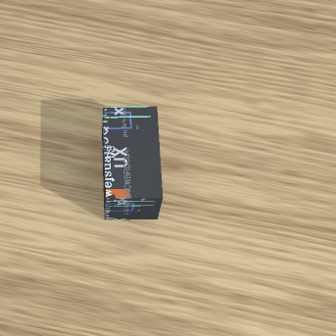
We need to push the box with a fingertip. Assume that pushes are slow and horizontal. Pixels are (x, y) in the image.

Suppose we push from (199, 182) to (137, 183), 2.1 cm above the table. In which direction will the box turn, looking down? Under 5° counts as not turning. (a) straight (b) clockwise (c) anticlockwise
b
